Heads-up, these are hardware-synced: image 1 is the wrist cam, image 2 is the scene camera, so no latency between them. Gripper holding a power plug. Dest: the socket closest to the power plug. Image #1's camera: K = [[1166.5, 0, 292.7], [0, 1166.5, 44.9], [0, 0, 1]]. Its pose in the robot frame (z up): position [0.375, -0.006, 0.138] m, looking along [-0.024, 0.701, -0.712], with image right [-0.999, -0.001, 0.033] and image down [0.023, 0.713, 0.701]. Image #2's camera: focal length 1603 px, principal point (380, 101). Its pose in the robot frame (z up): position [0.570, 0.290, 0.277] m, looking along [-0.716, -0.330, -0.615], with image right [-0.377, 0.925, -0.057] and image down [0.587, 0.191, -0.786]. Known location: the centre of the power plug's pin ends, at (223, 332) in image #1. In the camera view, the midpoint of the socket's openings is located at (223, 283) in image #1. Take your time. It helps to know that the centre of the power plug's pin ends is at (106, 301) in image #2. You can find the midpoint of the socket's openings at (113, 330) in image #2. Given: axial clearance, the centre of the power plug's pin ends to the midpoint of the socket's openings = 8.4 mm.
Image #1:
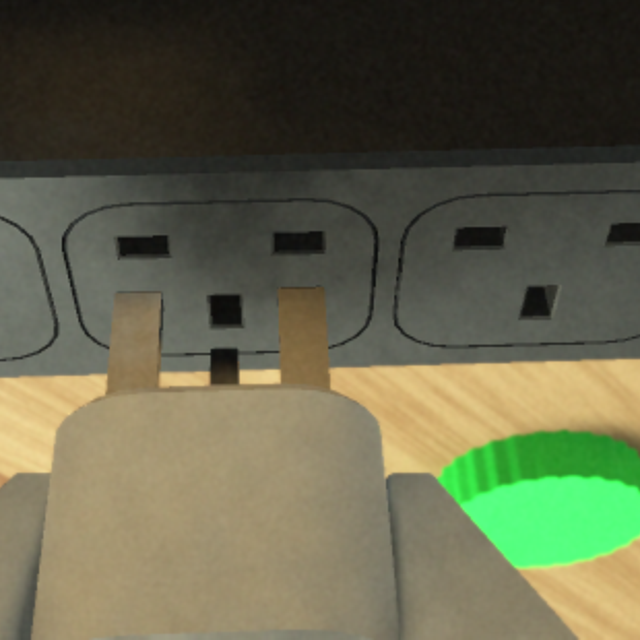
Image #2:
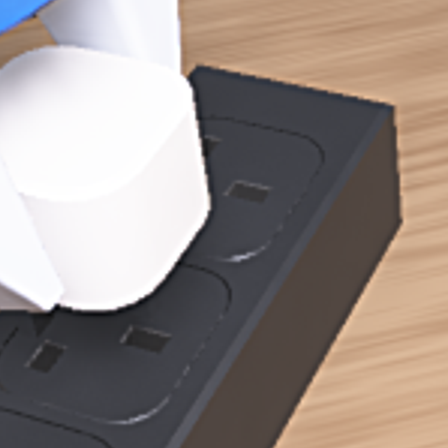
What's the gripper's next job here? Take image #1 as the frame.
It's lined up and straight, so slide it straight in.
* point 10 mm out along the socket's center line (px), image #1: (223, 343)
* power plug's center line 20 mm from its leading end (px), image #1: (221, 467)
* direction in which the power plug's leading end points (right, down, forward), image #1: [-0.03, -0.70, 0.71]
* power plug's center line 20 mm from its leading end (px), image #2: (90, 228)
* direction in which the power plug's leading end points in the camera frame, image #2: [0.06, 0.79, 0.62]
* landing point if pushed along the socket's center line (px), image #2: (113, 330)
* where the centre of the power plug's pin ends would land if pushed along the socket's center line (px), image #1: (223, 283)
